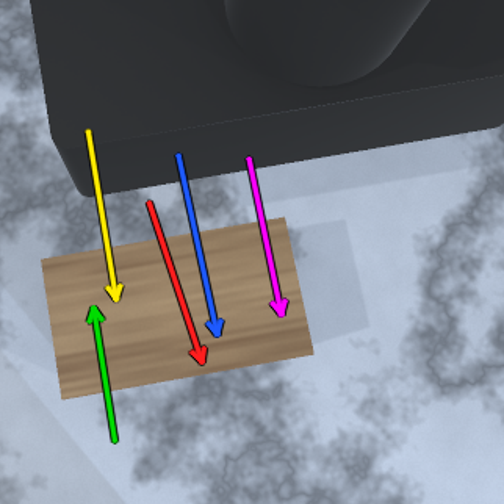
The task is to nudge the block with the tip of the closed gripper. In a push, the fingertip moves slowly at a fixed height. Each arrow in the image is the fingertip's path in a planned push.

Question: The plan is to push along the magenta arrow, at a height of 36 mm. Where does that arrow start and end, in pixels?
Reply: From [249, 158] to [281, 314]

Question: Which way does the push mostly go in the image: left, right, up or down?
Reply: down

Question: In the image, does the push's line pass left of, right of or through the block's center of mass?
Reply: Right of it

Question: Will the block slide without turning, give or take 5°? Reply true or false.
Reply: false
